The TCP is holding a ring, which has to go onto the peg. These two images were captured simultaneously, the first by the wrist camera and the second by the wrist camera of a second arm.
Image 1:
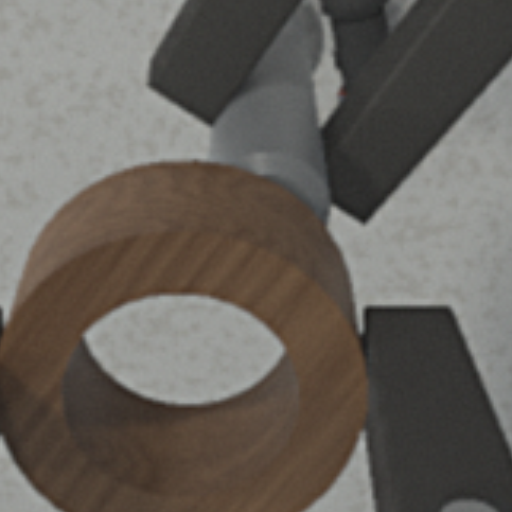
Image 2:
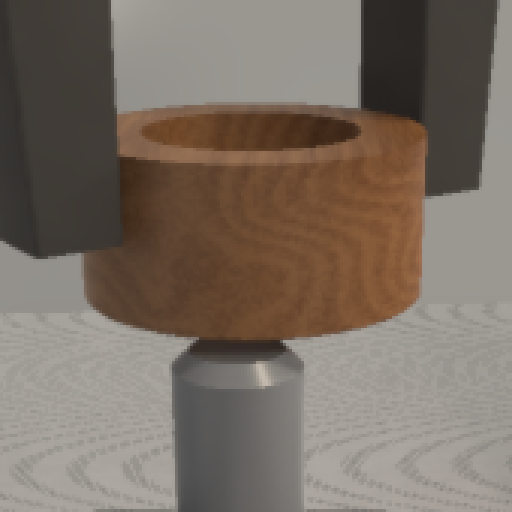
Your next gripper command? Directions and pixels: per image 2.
Shift the ring 13.9 mm towards the camera. Then slide it straight on.
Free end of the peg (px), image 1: (268, 216)
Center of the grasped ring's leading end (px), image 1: (187, 313)
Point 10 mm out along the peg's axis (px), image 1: (270, 258)
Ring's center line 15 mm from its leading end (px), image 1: (181, 385)
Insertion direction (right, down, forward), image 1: [-0.01, -0.41, 0.91]
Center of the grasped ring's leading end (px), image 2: (253, 289)
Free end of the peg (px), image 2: (237, 348)
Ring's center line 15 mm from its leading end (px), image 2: (251, 154)
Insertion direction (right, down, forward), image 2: [0.00, 0.93, 0.38]
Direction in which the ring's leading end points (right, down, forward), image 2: [0.00, 0.93, 0.38]
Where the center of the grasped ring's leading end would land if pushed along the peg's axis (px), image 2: (253, 308)
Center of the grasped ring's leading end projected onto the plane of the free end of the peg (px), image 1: (187, 303)

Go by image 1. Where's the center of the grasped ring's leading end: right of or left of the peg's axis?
Left
